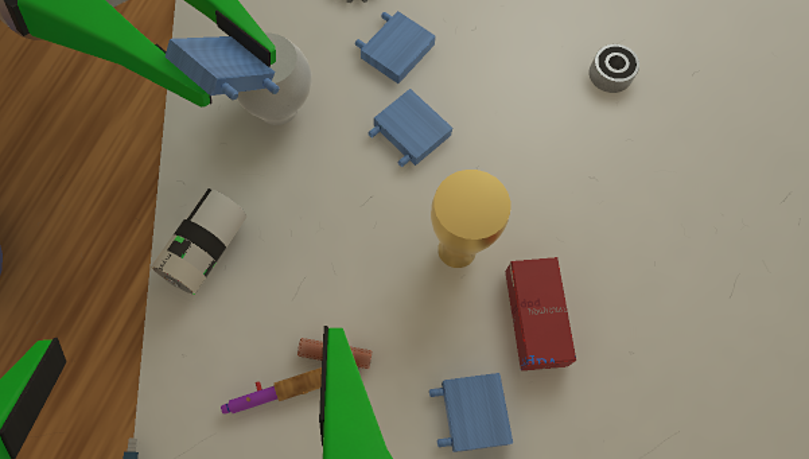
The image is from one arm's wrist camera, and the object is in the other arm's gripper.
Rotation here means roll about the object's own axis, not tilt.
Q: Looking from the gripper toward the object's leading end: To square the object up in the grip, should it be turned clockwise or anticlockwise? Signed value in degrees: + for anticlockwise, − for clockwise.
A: -27.9

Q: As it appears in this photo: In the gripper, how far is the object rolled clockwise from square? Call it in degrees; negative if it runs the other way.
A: 27.9
